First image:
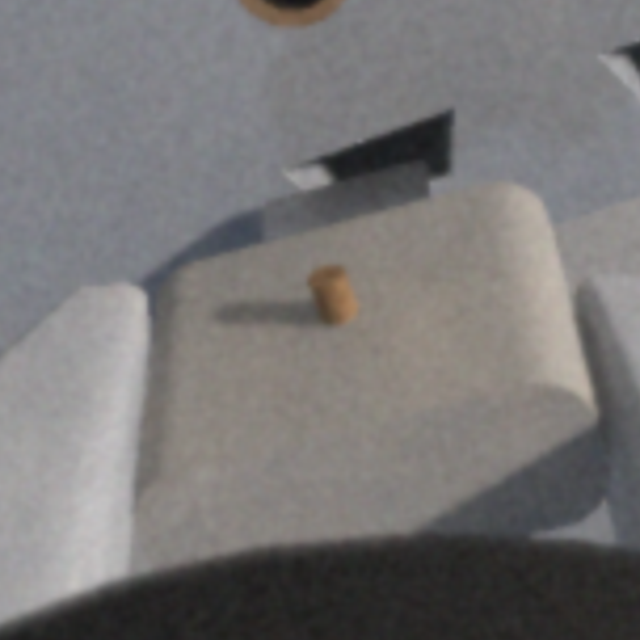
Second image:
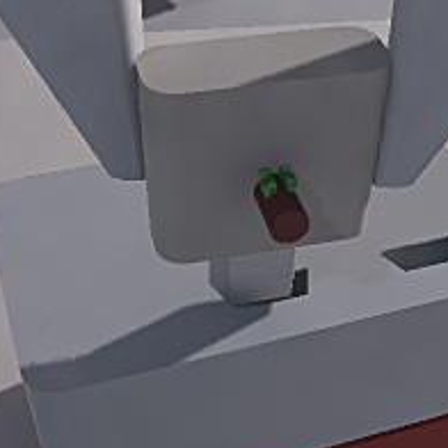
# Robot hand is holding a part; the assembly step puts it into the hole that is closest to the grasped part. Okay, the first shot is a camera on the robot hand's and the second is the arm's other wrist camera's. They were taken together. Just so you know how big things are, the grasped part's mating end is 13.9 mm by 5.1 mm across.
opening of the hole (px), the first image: (380, 169)
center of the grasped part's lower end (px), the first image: (353, 204)
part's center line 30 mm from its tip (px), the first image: (366, 422)
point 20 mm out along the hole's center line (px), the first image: (392, 301)
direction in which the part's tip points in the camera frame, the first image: [-0.03, -0.52, 0.85]
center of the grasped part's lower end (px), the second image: (256, 290)
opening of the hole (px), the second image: (270, 289)
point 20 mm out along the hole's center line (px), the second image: (276, 184)
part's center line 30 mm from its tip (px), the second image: (262, 119)
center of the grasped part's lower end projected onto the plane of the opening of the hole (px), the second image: (255, 298)
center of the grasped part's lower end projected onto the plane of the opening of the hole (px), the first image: (352, 193)

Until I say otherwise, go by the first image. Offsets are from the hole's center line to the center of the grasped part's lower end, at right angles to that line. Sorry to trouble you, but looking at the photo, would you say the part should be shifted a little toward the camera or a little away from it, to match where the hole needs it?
toward

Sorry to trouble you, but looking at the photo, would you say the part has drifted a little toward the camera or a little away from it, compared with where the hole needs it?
away

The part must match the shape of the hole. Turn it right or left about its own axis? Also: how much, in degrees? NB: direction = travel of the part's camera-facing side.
left, 5°

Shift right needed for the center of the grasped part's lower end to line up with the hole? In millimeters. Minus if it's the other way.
2.5

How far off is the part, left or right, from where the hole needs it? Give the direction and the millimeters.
2.5 mm left
